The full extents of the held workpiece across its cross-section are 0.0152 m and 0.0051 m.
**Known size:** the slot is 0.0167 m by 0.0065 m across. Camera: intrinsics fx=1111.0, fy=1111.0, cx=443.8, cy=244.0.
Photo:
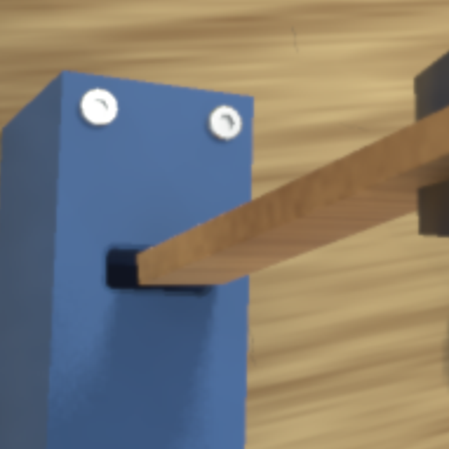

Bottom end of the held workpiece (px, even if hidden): (180, 270)
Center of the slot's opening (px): (158, 270)
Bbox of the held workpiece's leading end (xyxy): [138, 258, 220, 282]
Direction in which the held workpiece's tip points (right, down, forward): [-0.64, 0.21, 0.74]
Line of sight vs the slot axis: 17°
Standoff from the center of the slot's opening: 2.9 mm
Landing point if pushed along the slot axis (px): (174, 271)

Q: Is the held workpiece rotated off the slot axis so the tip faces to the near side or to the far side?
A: Near side

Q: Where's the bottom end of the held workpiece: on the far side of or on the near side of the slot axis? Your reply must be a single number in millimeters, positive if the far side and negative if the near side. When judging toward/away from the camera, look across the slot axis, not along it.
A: 2.5

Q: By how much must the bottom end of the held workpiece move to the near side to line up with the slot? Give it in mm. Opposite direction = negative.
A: 2.5

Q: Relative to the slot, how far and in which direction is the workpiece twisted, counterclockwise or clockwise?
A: It's twisted 4° counterclockwise.

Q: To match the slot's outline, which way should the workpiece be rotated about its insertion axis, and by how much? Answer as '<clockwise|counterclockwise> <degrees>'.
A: clockwise 4
